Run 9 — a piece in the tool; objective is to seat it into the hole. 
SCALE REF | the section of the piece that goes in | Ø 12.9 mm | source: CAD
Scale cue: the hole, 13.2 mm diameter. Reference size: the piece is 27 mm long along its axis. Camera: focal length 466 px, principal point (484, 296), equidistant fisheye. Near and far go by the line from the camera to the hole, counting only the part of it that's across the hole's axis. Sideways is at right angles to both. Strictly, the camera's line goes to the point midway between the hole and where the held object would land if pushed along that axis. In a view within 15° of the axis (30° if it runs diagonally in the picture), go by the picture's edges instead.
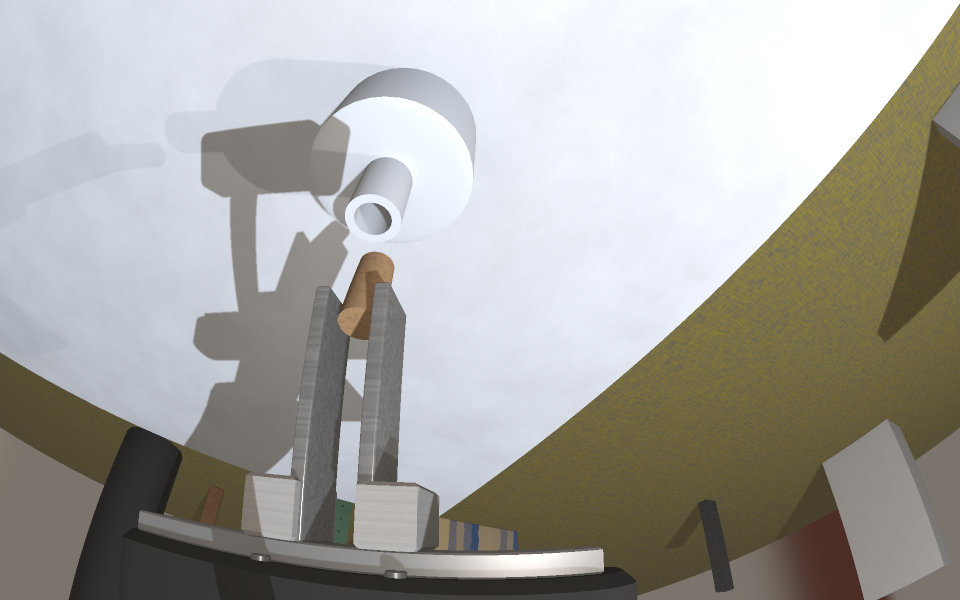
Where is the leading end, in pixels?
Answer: (376, 265)
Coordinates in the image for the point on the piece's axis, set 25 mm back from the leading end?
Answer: (361, 320)
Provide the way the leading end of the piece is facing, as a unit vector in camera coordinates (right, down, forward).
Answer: [0.01, -0.68, 0.73]
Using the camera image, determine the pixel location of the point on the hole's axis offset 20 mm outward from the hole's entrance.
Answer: (359, 255)
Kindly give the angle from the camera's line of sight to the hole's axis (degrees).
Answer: 36°
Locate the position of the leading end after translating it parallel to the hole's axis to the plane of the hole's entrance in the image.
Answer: (383, 243)
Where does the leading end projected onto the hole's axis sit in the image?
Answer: (364, 240)
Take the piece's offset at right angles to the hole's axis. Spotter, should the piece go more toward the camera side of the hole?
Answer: Yes
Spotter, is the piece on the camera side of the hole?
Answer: No
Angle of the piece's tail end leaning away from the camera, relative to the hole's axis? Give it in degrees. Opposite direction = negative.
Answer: 0
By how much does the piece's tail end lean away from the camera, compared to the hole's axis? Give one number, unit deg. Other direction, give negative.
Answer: 0
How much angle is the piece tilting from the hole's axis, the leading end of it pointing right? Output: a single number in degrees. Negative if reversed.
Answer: 0
